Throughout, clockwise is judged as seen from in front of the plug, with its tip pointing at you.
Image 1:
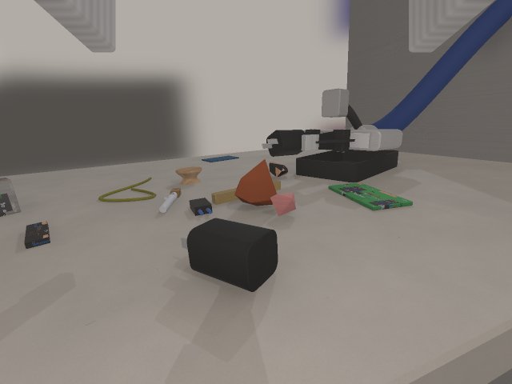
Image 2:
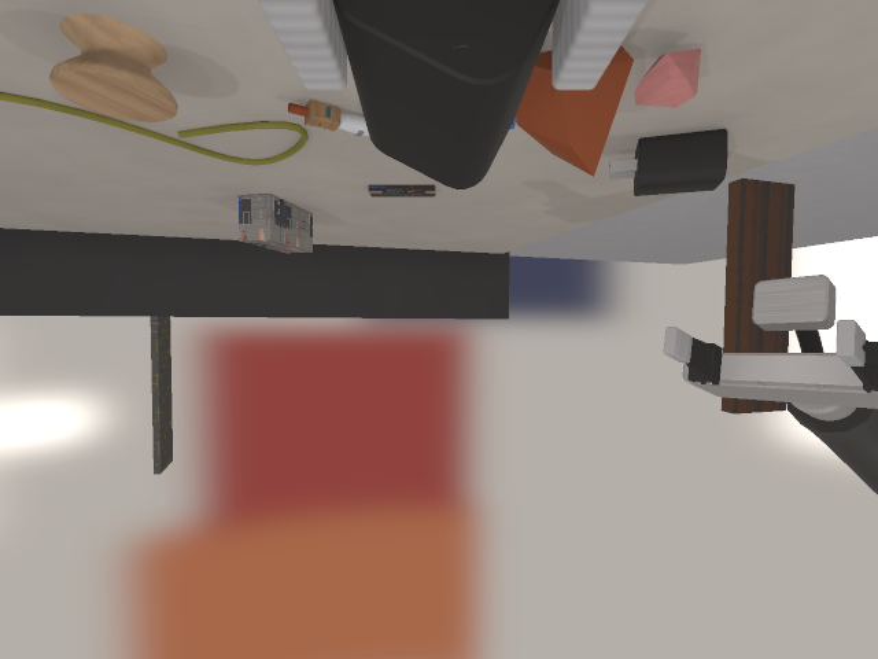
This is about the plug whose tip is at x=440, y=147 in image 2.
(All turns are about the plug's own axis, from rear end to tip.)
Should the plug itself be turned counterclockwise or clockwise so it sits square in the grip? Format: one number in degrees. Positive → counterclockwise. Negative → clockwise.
-27.1
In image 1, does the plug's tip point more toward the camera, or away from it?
toward
